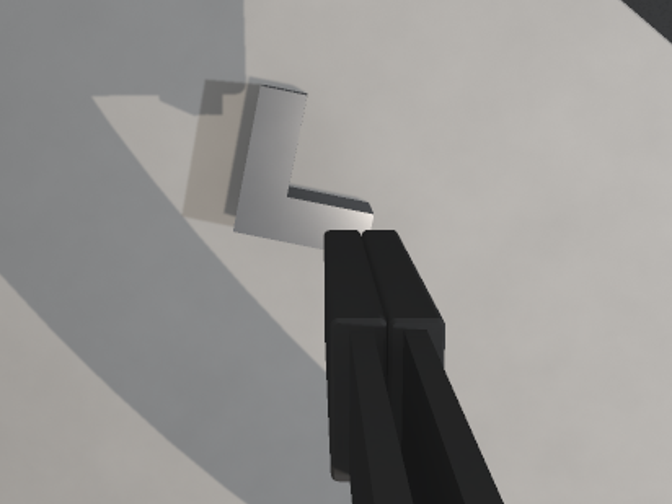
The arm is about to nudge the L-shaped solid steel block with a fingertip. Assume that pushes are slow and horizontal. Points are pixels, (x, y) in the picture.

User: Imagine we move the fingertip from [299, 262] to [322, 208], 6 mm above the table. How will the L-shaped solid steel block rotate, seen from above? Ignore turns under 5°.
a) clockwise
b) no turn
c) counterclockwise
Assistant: c
